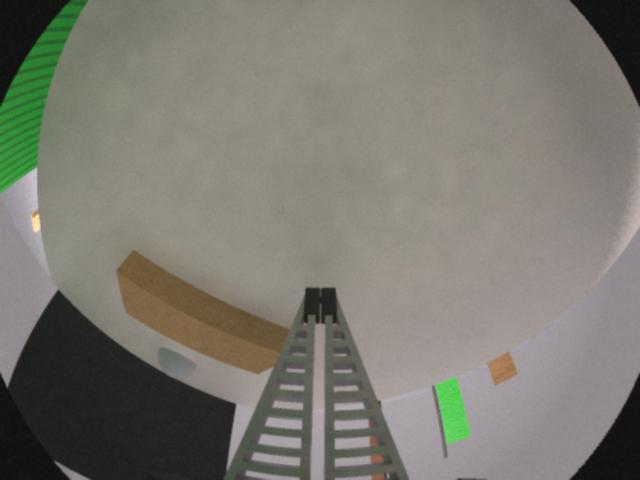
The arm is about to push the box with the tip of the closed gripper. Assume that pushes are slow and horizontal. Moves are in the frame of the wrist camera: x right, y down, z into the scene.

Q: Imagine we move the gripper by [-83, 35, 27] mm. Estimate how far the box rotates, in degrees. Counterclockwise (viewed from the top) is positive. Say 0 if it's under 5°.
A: 0

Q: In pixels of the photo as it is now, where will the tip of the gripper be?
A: [208, 323]

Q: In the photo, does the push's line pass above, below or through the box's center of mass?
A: Through it
